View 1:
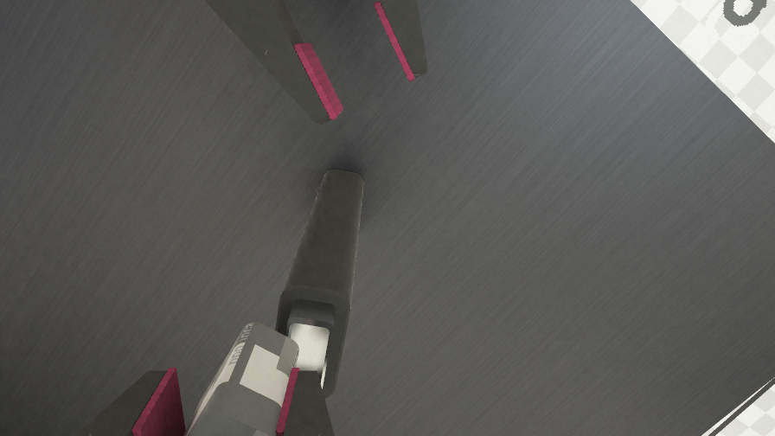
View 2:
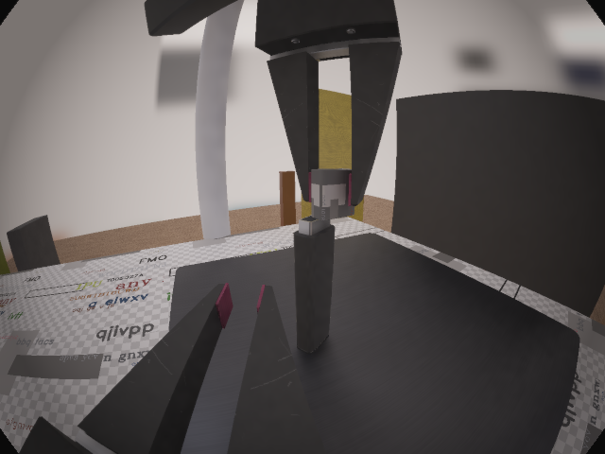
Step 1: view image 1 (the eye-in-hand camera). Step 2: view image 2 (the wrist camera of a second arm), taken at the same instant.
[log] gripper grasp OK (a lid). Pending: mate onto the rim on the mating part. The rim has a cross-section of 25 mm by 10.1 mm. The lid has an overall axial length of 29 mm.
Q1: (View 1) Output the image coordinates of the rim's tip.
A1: x=303, y=367
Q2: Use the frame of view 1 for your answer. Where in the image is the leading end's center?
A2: x=248, y=377
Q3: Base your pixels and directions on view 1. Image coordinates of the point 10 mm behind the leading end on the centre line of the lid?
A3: x=237, y=407
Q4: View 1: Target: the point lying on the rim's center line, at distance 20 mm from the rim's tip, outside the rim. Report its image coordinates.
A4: x=289, y=428
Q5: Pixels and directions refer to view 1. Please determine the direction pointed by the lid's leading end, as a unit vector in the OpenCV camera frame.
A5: [0.01, -0.34, 0.94]
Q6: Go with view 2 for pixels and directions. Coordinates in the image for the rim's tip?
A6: x=315, y=217
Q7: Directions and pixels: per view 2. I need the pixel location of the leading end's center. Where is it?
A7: x=333, y=215
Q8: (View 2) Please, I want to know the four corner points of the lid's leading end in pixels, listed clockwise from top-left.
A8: x=309, y=216, x=342, y=210, x=356, y=214, x=322, y=221
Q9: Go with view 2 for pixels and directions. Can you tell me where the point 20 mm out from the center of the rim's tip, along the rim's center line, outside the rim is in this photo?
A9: x=315, y=186
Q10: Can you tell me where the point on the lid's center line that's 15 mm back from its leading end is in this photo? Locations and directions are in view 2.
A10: x=334, y=192
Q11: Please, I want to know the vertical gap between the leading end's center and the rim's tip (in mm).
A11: 2.1 mm
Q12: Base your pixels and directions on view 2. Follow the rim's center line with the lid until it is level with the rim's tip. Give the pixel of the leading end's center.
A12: x=333, y=218
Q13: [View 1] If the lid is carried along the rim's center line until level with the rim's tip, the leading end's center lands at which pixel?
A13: x=250, y=372
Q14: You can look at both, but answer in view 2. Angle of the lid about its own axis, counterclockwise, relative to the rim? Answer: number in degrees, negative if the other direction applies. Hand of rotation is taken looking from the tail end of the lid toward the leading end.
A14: -21
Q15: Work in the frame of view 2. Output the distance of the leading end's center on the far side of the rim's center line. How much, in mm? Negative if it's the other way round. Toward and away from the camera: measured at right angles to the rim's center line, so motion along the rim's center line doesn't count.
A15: -3.0
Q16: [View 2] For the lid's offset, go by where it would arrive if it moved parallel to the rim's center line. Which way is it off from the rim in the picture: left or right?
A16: Right
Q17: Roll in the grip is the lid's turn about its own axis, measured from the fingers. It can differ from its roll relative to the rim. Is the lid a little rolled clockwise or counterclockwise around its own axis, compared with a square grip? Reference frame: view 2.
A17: clockwise
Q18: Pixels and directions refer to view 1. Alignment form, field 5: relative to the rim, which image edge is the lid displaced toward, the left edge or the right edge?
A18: Left edge
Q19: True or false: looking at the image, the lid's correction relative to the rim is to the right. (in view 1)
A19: True
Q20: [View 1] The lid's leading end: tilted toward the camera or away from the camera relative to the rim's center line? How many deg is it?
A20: 0°
